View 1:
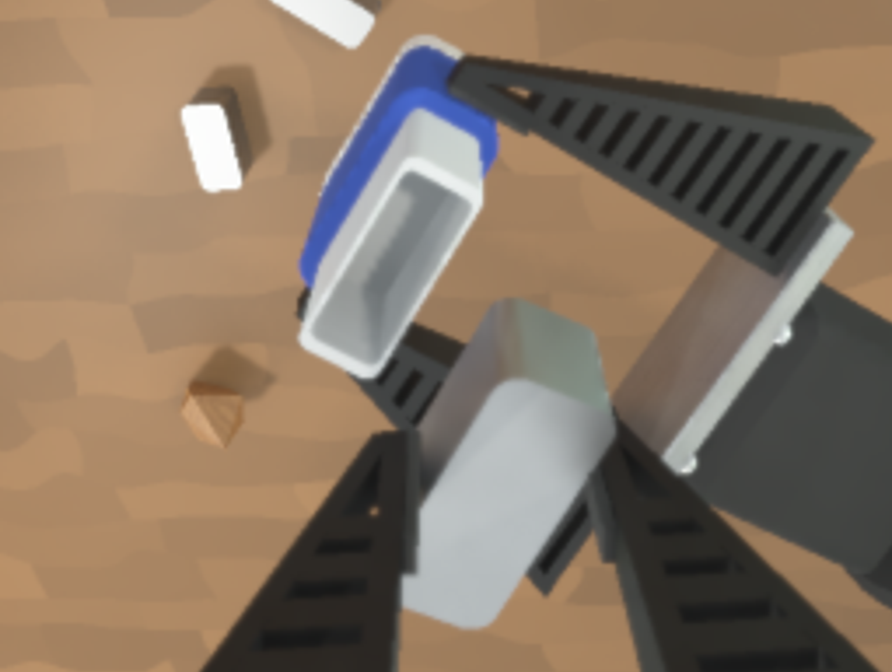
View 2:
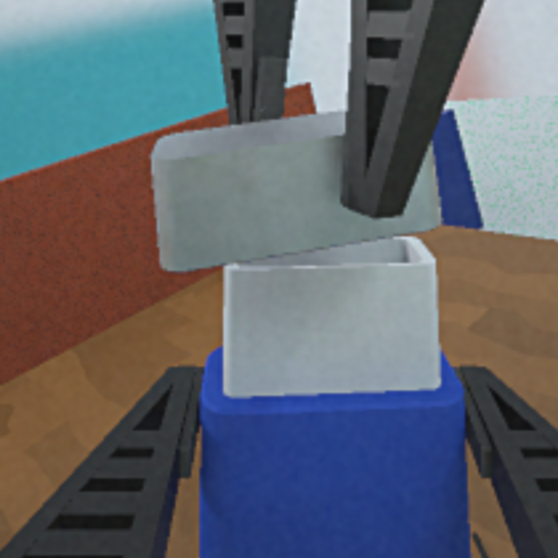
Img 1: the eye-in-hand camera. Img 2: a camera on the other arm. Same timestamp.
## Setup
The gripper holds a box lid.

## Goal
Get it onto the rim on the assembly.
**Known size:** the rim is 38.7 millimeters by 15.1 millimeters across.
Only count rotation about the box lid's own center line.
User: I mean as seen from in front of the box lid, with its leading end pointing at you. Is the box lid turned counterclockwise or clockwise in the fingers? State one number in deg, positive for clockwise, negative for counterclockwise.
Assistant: -27
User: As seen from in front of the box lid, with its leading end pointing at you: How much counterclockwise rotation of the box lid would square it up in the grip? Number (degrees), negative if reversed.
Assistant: -27
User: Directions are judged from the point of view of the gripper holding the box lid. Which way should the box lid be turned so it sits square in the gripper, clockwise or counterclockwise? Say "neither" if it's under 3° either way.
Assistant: counterclockwise
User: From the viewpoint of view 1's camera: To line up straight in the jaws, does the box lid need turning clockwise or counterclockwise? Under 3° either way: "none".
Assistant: counterclockwise
